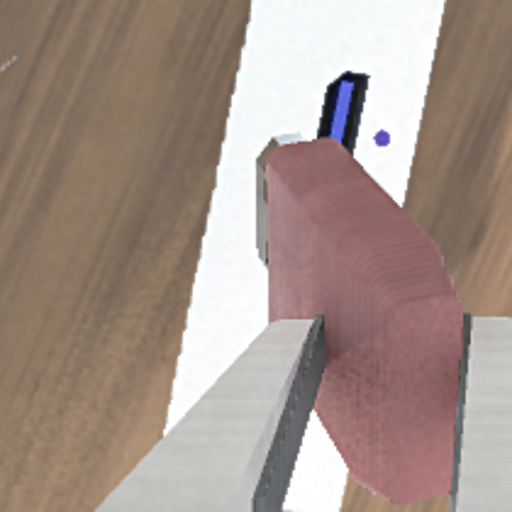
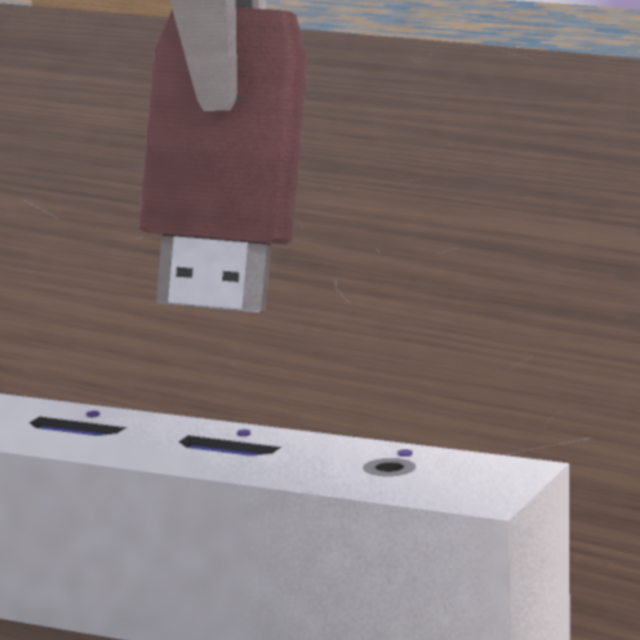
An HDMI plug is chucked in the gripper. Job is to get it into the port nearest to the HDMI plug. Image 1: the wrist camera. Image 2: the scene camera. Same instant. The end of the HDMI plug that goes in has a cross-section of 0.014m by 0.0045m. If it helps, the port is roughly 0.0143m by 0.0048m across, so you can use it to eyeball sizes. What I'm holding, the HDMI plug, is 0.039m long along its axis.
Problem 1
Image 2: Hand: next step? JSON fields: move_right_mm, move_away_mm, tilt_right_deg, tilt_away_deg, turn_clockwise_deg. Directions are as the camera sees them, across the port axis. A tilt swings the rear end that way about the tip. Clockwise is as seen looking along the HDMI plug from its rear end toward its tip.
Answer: {"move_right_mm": 1.4, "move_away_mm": 6.5, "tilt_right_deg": -8, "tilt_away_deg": -15, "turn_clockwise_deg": 13}
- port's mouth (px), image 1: [338, 131]
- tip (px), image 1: [277, 202]
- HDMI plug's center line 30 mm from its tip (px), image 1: [383, 345]
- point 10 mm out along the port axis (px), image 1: [340, 158]
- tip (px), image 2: [208, 307]
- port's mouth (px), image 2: [226, 446]
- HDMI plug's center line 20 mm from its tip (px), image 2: [222, 153]
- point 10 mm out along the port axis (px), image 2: [223, 375]
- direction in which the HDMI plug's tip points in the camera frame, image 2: [-0.09, 1.00, 0.03]
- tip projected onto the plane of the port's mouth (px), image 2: [216, 463]
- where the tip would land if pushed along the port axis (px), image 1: [280, 137]

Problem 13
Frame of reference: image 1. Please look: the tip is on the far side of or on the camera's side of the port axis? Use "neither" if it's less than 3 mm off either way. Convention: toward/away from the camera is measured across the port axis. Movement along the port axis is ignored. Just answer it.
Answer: neither
